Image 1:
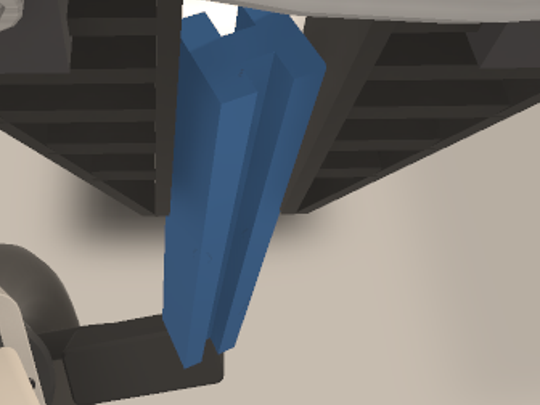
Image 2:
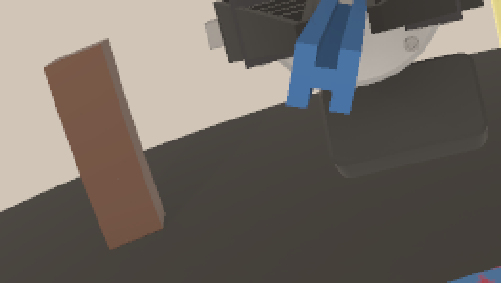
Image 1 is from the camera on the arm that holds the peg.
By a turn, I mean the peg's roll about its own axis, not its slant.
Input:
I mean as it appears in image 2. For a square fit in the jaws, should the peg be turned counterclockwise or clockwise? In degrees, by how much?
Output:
22 degrees counterclockwise
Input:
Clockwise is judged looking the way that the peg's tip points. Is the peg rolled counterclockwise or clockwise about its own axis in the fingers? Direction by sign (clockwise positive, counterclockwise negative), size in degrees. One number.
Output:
-22
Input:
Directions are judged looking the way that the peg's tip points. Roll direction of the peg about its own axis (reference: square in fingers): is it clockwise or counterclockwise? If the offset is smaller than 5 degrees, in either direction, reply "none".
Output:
counterclockwise
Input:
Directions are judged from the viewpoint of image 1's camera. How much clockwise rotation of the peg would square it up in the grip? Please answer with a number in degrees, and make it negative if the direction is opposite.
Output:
22
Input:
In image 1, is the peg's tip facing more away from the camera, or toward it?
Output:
away
